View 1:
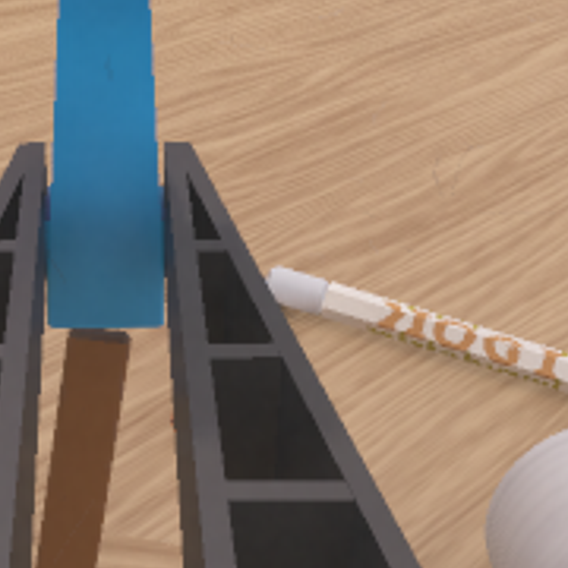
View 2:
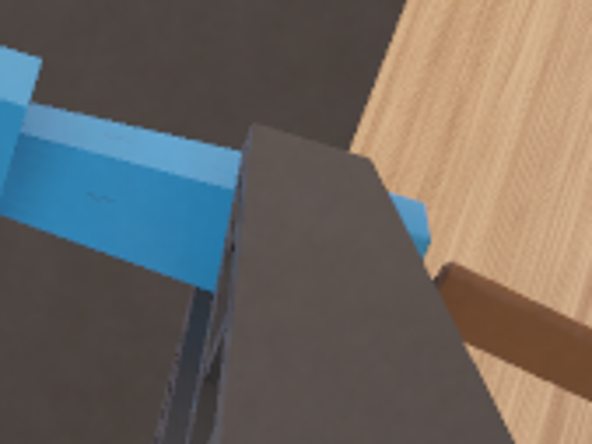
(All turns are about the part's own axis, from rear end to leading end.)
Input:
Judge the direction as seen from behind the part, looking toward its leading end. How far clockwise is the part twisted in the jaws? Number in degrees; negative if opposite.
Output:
0.0
